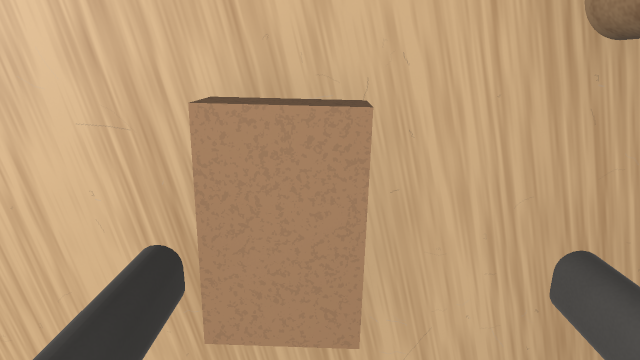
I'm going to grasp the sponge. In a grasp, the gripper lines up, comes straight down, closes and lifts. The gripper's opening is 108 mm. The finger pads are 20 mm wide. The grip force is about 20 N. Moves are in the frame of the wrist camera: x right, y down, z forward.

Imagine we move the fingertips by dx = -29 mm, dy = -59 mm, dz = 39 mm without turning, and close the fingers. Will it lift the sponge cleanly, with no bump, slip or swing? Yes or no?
Yes

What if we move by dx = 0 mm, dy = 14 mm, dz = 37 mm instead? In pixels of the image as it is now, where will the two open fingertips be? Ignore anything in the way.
(217, 288) and (494, 292)

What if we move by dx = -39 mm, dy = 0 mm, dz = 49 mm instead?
(131, 246) and (387, 249)

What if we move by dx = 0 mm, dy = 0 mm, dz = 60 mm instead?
(230, 243) and (471, 246)

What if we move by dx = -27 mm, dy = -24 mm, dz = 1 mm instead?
(98, 192) and (455, 196)

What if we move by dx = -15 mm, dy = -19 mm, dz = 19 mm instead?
(159, 205) and (472, 208)
